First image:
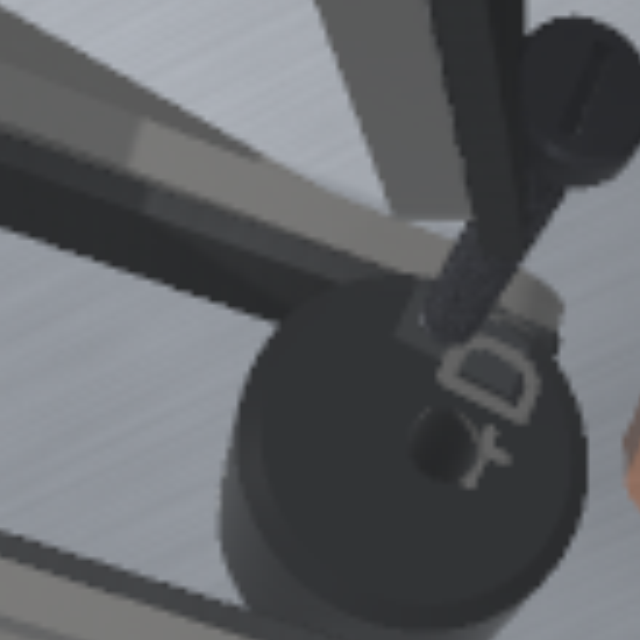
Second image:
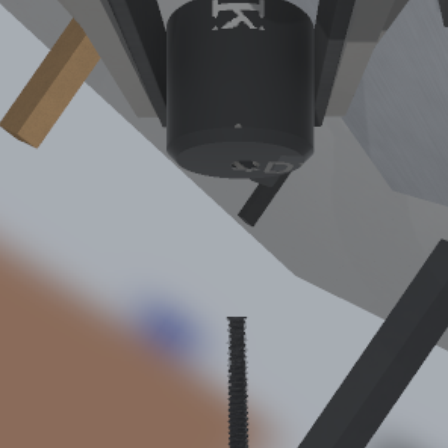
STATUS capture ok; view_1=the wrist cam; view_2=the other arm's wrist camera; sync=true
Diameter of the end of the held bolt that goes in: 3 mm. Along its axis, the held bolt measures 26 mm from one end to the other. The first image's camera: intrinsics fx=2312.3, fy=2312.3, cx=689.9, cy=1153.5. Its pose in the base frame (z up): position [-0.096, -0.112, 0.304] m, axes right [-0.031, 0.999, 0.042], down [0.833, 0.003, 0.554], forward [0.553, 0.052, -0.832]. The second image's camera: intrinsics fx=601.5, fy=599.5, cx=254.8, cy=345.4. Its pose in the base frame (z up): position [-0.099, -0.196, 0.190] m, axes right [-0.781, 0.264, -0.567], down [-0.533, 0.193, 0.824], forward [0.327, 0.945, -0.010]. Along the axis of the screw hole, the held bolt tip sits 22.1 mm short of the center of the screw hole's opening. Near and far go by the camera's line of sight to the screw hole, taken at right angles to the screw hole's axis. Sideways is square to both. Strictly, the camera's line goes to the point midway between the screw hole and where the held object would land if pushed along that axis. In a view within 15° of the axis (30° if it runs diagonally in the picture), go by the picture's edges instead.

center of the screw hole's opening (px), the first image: (444, 445)
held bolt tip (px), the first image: (449, 318)
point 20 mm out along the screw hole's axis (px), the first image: (507, 333)
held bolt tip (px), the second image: (236, 316)
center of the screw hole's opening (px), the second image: (245, 164)
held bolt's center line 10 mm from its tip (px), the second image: (237, 387)
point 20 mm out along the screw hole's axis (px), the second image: (245, 303)
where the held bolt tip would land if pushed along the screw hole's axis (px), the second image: (236, 158)
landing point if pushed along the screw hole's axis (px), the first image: (389, 445)
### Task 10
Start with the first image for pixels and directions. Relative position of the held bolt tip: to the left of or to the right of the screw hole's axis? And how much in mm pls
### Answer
2.8 mm left
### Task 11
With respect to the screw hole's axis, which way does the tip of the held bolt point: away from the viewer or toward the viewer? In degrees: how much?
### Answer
1° toward
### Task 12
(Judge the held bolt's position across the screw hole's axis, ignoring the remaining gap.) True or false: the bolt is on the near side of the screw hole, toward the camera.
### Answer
True
